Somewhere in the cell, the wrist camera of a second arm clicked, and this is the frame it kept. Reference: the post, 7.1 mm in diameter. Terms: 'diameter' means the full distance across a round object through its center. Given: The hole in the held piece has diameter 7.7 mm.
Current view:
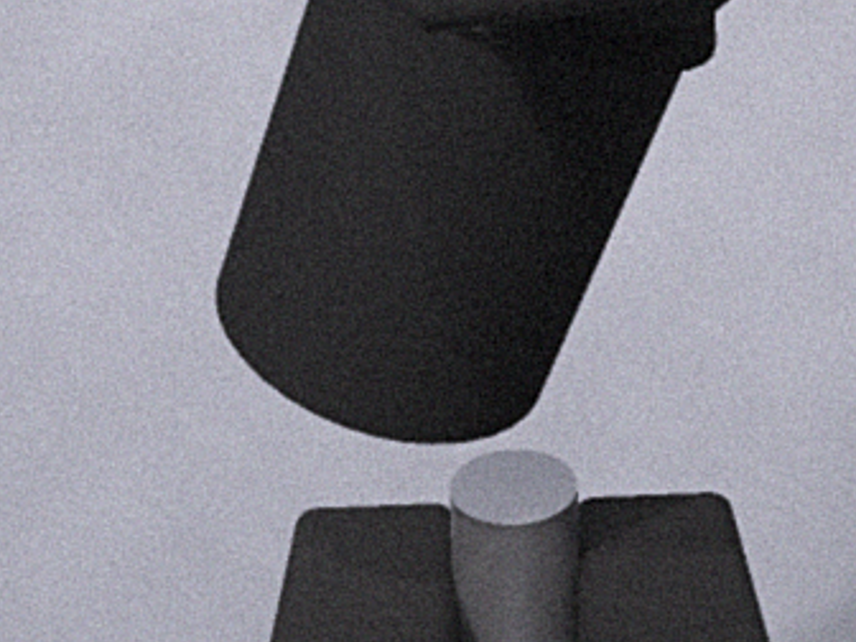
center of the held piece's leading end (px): (382, 330)
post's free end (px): (513, 485)
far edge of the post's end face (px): (509, 449)
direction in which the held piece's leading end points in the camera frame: [-0.35, 0.87, 0.36]
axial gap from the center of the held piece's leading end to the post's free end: 11.2 mm
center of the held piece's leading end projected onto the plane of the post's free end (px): (393, 519)
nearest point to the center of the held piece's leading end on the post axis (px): (507, 302)
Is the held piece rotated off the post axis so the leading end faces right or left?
left
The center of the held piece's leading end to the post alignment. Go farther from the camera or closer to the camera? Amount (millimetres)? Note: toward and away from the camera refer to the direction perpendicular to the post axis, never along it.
2.4 mm farther
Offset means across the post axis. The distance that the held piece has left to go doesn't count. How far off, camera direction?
2.4 mm too close to the camera.
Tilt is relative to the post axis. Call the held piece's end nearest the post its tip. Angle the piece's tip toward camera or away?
toward
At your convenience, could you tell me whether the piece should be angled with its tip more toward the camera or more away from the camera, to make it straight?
Toward
